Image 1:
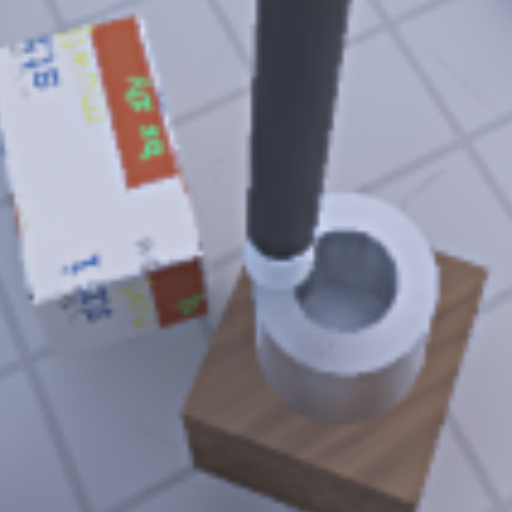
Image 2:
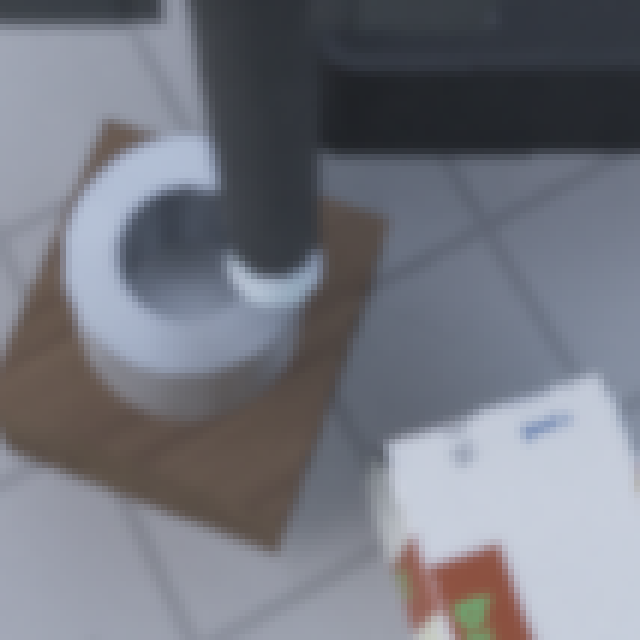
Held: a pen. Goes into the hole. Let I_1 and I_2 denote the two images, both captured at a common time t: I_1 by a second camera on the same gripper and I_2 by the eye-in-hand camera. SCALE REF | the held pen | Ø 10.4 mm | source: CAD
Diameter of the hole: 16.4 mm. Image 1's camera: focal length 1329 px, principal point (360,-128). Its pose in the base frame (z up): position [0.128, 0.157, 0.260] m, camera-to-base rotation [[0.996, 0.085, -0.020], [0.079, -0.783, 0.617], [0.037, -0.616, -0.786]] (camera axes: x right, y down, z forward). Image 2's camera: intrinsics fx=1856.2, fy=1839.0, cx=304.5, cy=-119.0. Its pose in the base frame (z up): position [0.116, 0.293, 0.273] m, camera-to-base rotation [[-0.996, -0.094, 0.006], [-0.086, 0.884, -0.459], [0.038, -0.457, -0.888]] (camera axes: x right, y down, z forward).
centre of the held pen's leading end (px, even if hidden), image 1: (278,259)
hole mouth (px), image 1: (345,279)
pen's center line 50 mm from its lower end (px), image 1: (293,103)
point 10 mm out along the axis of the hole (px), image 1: (347,254)
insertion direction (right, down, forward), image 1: [-0.04, 0.62, 0.79]
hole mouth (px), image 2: (186,252)
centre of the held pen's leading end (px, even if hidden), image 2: (275,264)
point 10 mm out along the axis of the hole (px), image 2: (185,227)
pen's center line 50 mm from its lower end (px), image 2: (262,113)
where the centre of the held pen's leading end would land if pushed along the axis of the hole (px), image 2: (275,270)
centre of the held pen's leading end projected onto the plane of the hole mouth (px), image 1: (278,265)

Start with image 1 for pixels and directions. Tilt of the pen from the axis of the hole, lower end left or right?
left

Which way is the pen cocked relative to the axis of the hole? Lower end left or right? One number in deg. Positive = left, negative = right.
3

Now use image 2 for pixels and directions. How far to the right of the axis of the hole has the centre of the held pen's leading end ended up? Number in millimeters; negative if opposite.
10
